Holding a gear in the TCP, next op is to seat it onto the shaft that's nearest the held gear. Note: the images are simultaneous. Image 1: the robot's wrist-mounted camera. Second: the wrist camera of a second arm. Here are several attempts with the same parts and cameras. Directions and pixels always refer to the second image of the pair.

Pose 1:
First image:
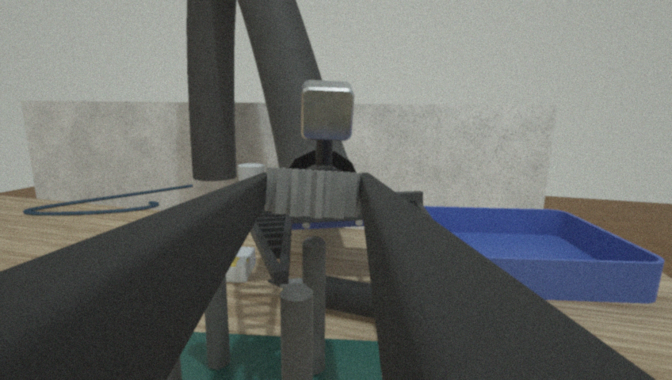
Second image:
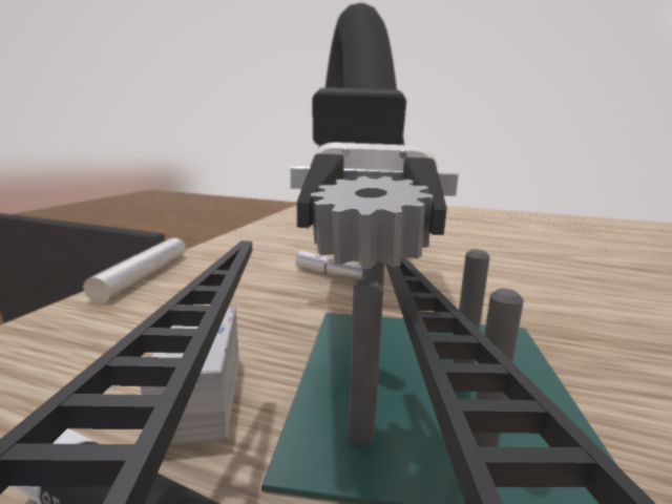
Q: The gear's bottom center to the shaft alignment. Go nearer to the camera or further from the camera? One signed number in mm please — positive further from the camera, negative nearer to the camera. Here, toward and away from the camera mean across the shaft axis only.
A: -4.4
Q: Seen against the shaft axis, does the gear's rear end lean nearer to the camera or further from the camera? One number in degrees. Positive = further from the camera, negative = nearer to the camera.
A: -9
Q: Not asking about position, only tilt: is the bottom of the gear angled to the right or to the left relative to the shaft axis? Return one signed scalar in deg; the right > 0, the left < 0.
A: 3
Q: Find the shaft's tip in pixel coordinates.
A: (368, 282)
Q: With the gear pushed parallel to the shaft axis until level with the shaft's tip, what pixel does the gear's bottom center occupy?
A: (369, 277)
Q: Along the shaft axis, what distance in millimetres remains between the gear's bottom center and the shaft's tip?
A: 12.2 mm

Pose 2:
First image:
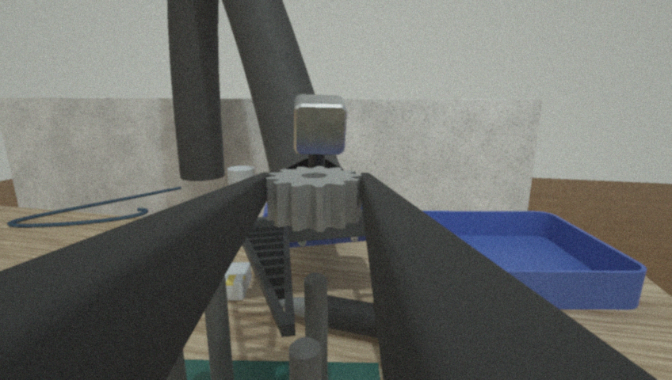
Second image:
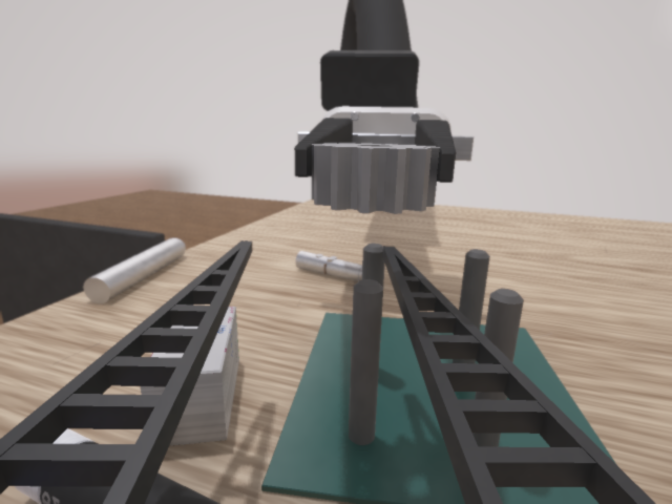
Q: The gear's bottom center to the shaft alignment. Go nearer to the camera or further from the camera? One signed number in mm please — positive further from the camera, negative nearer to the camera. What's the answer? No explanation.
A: 0.0
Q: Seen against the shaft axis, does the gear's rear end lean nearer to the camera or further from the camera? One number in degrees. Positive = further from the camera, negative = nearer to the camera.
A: 0
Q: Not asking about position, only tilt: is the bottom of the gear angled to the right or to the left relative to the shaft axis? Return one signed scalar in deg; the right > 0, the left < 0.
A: 0
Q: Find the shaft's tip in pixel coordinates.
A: (368, 282)
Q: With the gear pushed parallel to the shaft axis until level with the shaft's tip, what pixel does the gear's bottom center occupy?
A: (368, 282)
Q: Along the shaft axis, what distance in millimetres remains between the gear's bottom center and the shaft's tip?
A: 25.4 mm

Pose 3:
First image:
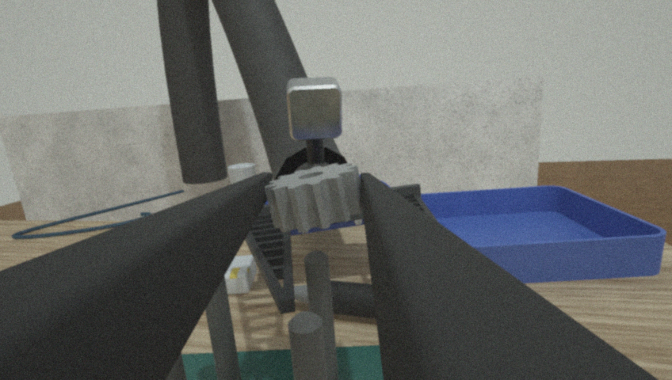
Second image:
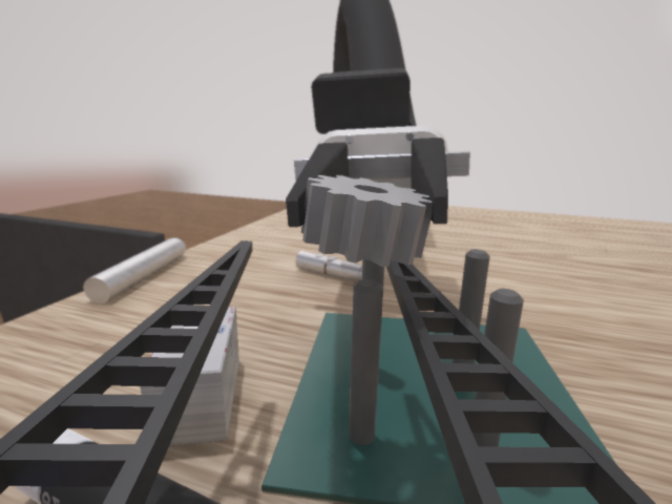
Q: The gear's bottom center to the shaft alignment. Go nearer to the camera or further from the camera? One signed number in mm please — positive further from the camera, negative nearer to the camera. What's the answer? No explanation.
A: 4.1
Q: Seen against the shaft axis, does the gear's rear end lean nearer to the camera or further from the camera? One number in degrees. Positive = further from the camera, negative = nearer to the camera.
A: -2
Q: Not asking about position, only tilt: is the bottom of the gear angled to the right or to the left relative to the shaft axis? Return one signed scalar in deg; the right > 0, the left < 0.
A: -8
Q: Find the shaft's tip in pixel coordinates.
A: (368, 282)
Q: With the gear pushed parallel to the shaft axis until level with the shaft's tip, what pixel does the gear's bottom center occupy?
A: (359, 287)
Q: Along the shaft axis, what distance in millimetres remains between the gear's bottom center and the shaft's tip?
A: 14.1 mm

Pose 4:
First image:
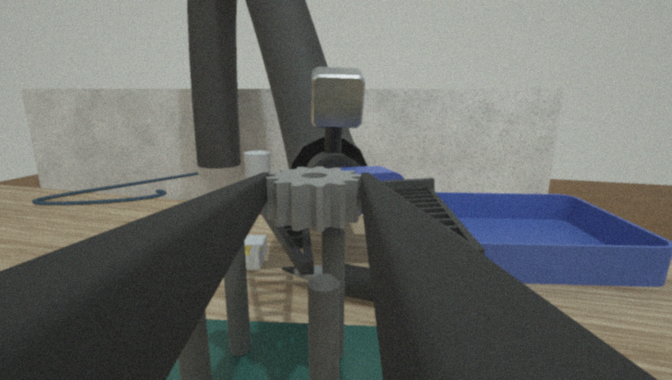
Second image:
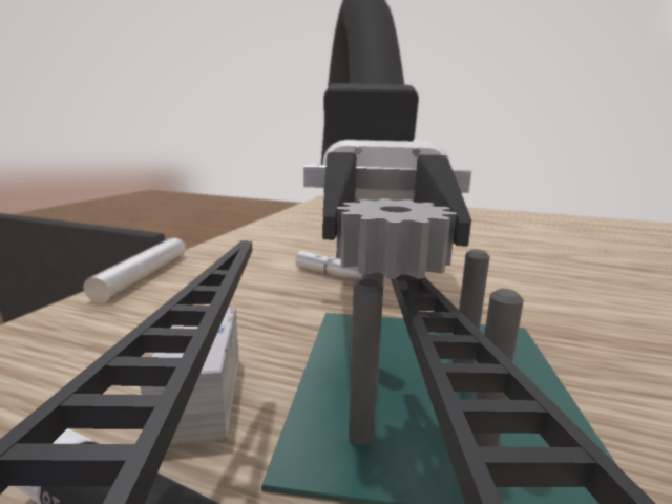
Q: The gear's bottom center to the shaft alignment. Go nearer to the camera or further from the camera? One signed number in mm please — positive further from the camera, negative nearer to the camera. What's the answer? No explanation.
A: -4.6
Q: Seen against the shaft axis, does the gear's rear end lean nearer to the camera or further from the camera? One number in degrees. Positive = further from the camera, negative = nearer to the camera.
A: 0
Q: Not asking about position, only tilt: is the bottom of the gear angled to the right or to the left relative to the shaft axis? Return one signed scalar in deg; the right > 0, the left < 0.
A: 0
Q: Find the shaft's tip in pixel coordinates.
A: (368, 282)
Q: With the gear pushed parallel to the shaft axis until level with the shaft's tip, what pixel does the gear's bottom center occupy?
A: (391, 278)
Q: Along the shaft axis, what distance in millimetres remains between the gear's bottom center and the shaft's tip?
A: 6.9 mm

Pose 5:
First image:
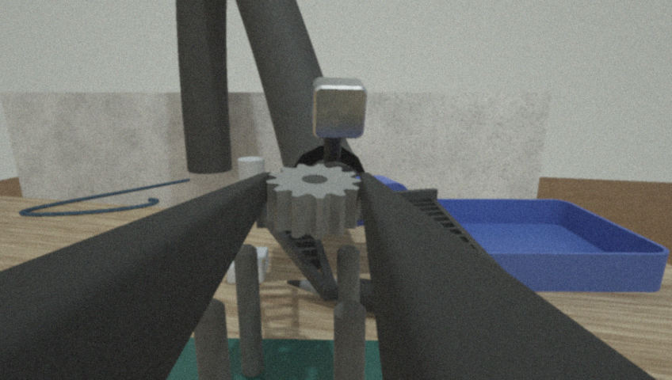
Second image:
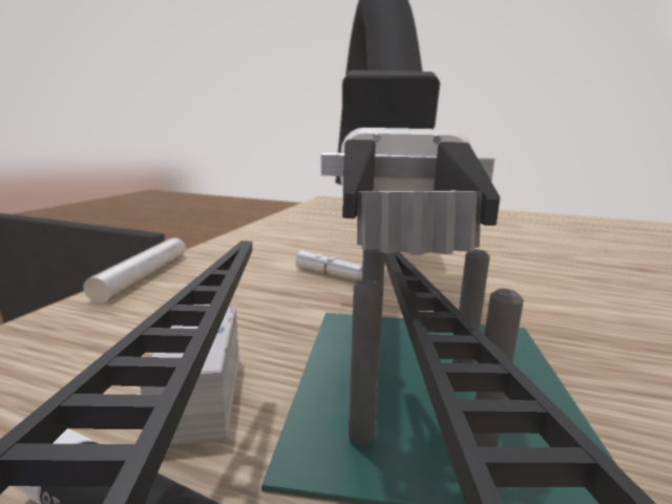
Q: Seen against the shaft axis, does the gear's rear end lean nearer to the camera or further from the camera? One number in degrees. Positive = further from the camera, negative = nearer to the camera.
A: 8
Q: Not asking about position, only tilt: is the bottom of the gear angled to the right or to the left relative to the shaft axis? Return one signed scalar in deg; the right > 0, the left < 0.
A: 3
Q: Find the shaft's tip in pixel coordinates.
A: (368, 282)
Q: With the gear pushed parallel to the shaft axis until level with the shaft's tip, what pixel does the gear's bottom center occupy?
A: (413, 285)
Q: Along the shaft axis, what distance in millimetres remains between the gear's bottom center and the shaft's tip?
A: 13.0 mm

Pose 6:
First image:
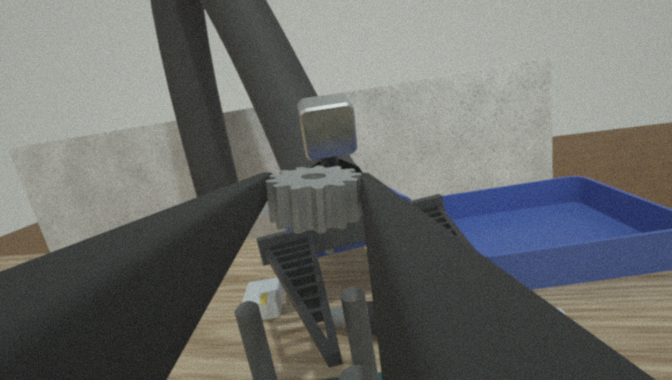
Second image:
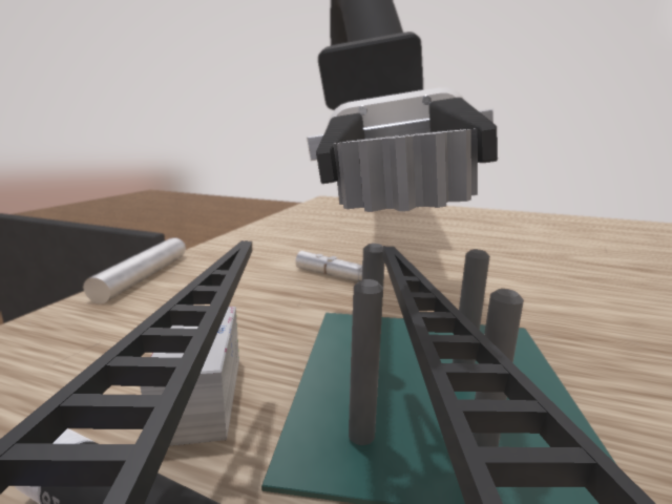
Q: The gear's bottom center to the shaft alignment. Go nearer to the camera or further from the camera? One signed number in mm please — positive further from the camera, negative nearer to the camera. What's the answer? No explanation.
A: 9.6
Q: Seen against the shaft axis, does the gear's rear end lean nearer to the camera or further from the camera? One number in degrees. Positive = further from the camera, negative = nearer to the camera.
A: 0
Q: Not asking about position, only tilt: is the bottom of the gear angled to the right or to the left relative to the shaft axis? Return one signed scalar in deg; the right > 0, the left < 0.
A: 7
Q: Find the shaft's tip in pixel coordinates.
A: (368, 282)
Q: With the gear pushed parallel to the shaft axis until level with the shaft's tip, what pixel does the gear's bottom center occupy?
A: (399, 297)
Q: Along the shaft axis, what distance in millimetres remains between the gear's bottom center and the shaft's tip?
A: 28.4 mm
